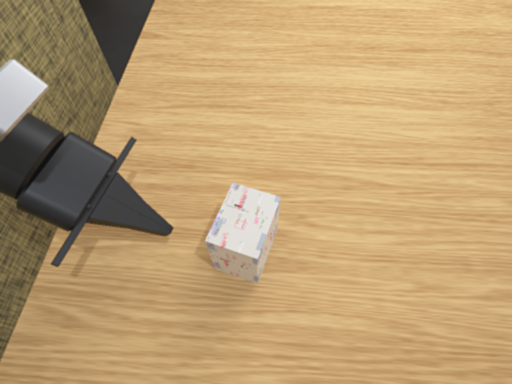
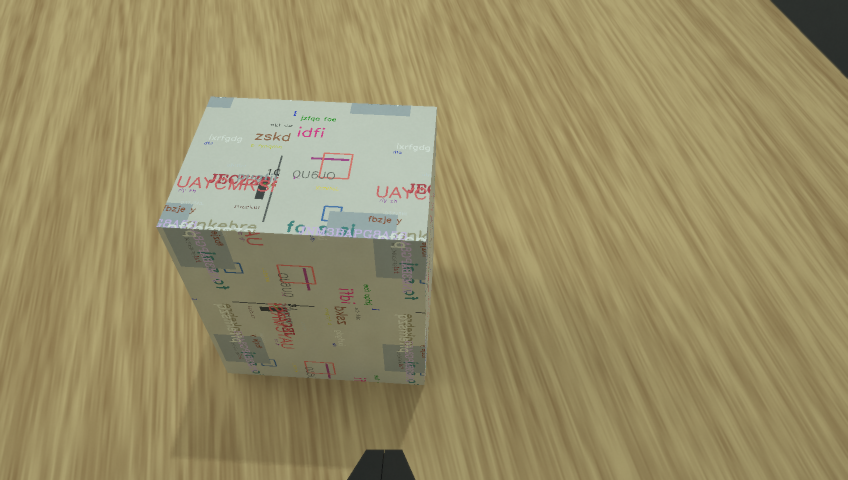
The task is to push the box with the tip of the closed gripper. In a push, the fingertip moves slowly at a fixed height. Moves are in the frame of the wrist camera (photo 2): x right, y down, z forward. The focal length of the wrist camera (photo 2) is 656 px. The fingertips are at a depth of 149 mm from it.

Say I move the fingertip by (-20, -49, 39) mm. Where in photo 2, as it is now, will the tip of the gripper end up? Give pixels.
(324, 254)

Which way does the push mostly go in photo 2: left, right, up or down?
up

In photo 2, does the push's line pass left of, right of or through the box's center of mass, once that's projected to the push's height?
Through it

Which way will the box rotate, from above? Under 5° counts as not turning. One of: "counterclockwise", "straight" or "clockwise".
straight

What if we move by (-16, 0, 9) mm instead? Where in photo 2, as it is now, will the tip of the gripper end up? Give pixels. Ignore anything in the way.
(319, 461)

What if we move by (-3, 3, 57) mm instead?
(386, 419)

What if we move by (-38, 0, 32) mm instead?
(253, 432)

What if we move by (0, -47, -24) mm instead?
(377, 273)
